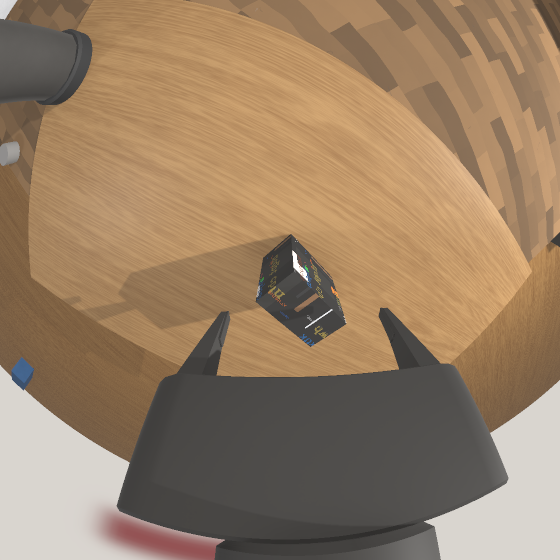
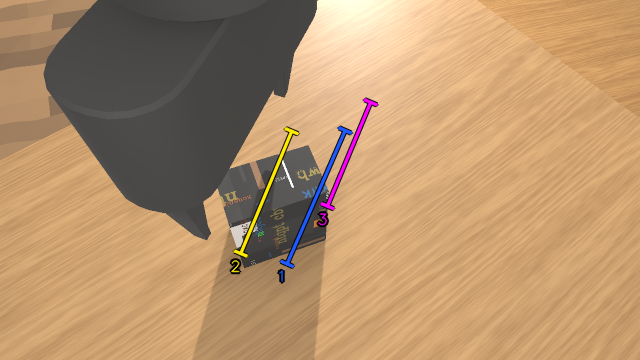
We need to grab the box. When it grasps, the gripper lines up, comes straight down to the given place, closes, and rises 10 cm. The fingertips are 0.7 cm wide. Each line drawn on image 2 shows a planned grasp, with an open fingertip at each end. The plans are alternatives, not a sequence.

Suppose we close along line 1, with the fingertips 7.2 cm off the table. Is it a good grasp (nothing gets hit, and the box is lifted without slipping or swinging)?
No.

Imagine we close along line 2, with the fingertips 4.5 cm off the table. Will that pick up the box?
Yes
